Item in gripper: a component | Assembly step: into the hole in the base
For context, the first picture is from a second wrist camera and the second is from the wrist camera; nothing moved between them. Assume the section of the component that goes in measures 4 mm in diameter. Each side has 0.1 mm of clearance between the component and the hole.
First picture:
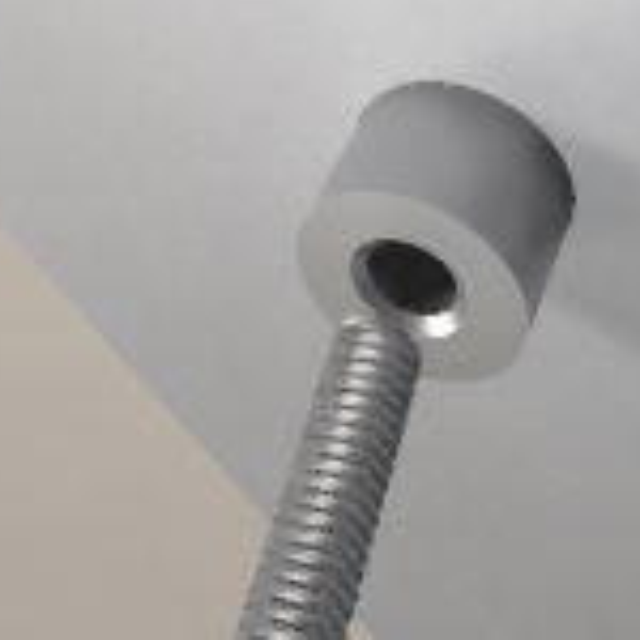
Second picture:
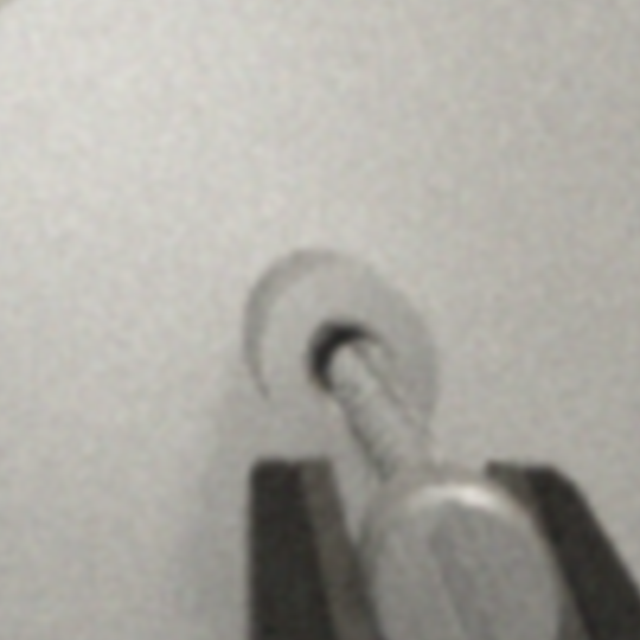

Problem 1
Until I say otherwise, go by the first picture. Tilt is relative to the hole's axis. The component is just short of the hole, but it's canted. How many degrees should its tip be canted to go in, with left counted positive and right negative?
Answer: -5°
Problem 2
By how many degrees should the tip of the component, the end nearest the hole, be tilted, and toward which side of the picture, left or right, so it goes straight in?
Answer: 5° to the right
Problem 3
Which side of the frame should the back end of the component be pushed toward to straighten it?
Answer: Left
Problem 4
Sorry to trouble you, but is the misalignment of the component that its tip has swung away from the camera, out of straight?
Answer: No
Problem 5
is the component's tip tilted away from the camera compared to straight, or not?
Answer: no
